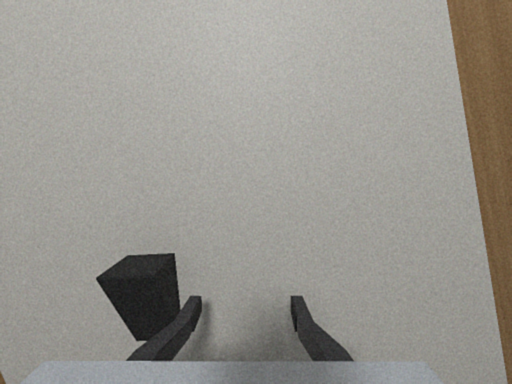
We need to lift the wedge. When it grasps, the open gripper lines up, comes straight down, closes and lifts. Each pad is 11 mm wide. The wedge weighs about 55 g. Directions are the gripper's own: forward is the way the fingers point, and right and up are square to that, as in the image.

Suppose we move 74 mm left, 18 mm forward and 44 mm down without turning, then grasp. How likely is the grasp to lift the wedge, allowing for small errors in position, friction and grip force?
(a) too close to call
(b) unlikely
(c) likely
b

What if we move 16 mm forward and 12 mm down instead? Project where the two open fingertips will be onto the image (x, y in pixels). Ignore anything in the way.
(207, 305) and (287, 305)

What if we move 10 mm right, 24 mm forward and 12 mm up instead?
(221, 271) and (299, 271)
